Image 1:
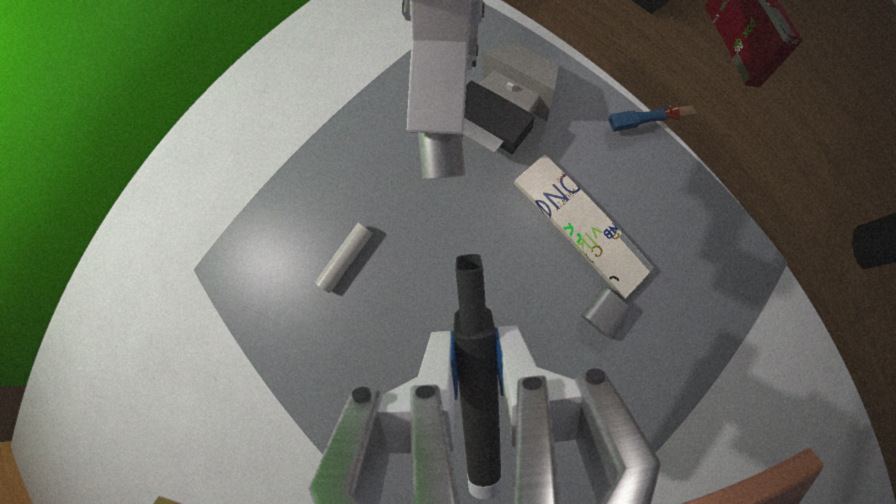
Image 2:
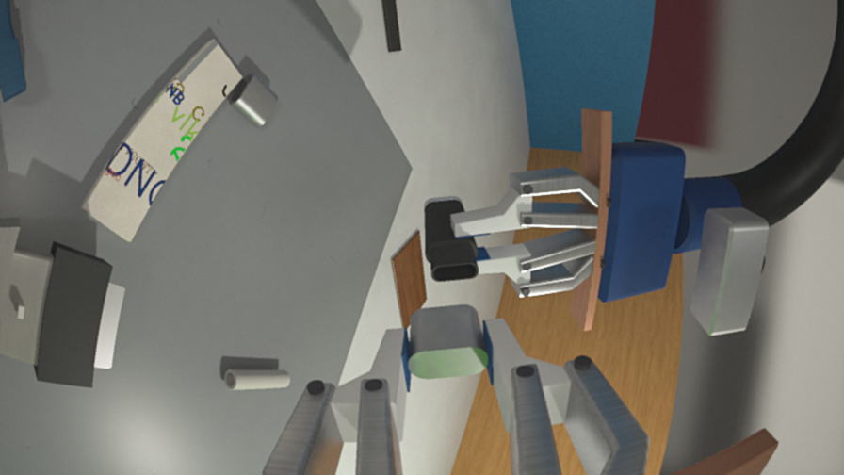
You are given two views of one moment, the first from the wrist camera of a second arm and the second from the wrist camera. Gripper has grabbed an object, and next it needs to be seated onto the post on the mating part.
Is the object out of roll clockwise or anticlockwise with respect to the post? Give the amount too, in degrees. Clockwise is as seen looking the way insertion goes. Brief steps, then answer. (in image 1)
Across its leading end, its midline runs from (425, 178) to (465, 175)
Matched to the post, that would run from (425, 178) to (465, 175)
So it's rolled about 0°
So: 0 degrees
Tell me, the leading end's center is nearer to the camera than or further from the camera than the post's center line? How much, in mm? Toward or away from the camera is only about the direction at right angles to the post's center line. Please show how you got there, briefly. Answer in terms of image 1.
Image 1: leading end at (445, 177), post at (468, 262)
Image 2: leading end at (444, 319), post at (455, 272)
Let g be the gap along the axis, d the offset away from image 1's camera, and s the offset to the right in image 1
s ≈ -4.7 mm
In image 1 it looks 26.2 mm out along the axis: 0.97 g + 0.25 d + 0.01 s = 26.2
In image 2 it looks -6.6 mm across the axis (right is positive): -1.0 d + 0.06 s = -6.6
Solving: g = 25.4 mm, d = 6.3 mm
So: Further, 6.3 mm
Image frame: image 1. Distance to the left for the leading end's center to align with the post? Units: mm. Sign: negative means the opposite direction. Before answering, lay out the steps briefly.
Leading end at (445, 177), post at (468, 262)
Gap along the axis ≈ 25.4 mm
Pushed straight on, it lands at (452, 258)
Its miss has a component of 15.4 px to the left
Scale that way ≈ 3.28 px/mm
Offset = 15.4 / 3.28 = 4.7 mm
So: -4.7
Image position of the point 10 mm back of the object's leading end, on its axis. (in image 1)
(442, 144)
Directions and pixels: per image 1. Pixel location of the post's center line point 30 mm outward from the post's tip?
(459, 160)
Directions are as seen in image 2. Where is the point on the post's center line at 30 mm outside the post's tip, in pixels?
(462, 314)
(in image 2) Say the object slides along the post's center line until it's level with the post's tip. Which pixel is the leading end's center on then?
(441, 283)
